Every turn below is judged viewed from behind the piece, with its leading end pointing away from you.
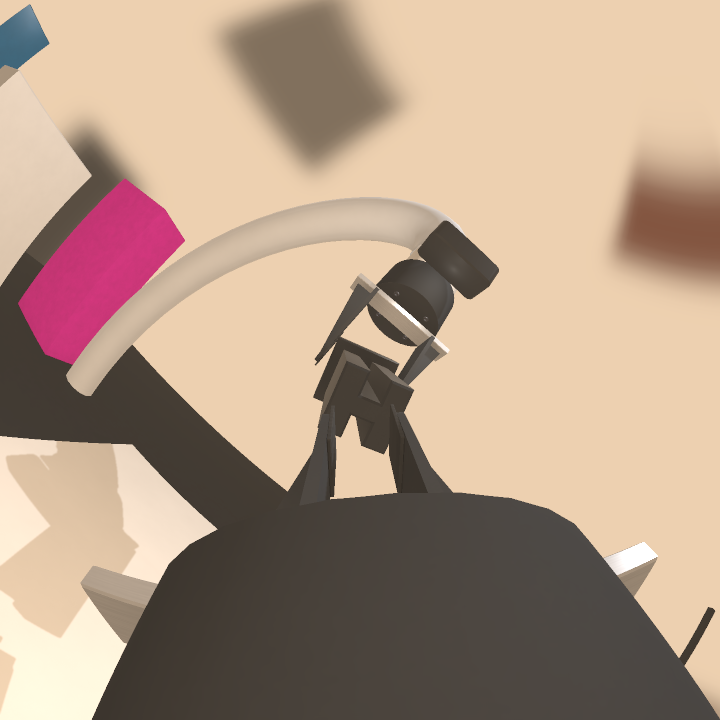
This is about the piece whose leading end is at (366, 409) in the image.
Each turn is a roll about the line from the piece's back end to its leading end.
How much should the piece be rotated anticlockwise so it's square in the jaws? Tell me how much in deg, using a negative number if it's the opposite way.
17
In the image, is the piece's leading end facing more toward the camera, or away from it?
toward
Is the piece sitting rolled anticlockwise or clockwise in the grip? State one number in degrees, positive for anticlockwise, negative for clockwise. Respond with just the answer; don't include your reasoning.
-17
